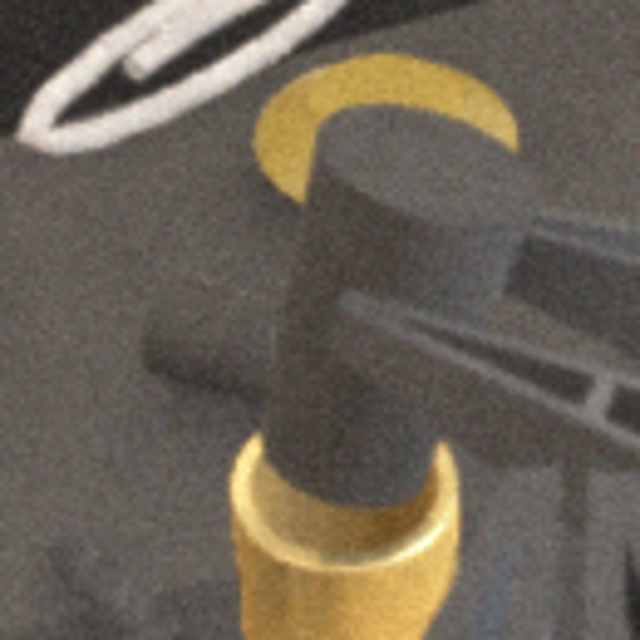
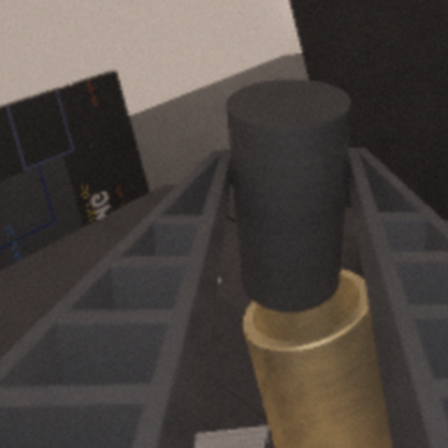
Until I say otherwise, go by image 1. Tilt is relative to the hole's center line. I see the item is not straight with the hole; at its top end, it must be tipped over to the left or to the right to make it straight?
It must be tipped to the left.
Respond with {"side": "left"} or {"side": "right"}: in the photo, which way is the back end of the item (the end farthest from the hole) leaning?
{"side": "right"}
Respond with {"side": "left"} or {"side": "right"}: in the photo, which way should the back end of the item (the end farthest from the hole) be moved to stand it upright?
{"side": "left"}
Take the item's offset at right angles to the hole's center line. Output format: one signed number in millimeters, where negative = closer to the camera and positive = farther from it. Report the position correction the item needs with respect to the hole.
1.7
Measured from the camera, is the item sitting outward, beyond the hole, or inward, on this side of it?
Inward
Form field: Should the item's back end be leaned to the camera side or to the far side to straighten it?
The back end should be leaned 8.4° to the camera side.
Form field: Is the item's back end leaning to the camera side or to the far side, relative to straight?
The back end leans 8.4° to the far side.
